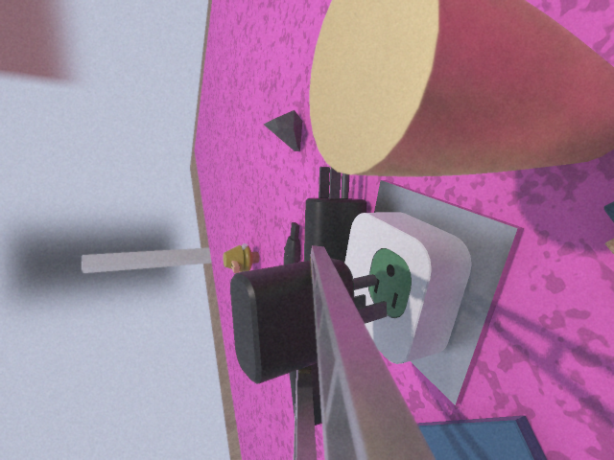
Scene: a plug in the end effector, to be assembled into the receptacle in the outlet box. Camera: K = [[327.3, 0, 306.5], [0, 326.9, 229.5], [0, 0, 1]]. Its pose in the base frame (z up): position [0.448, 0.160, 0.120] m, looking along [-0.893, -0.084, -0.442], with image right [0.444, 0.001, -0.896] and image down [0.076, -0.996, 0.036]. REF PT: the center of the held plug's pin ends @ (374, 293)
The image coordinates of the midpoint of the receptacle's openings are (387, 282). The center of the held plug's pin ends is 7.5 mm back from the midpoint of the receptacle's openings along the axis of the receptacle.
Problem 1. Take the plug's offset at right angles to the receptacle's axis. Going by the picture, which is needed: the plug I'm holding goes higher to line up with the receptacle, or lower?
higher
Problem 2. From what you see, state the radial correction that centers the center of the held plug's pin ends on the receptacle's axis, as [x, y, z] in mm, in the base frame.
[-0.7, 3.5, 0.0]
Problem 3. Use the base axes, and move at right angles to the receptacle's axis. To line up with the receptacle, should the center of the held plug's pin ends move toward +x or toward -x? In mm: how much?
-x, 0.7 mm
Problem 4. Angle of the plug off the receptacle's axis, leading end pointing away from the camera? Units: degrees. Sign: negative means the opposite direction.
3
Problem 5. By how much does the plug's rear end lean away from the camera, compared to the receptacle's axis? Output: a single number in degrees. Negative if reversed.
-3
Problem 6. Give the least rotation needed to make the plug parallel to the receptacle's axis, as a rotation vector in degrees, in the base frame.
[-3, -5, 0]
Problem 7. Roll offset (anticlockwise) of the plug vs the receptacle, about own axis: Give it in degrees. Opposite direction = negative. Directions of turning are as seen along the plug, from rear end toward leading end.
17
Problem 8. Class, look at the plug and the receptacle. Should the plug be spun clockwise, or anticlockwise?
clockwise
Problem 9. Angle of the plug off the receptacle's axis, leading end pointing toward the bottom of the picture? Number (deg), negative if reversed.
-4
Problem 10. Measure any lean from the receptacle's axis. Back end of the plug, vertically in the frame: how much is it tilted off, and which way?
4°, down
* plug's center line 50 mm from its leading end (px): (266, 321)
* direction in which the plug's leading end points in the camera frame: [0.86, -0.10, 0.51]
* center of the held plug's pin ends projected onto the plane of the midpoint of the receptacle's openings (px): (388, 291)
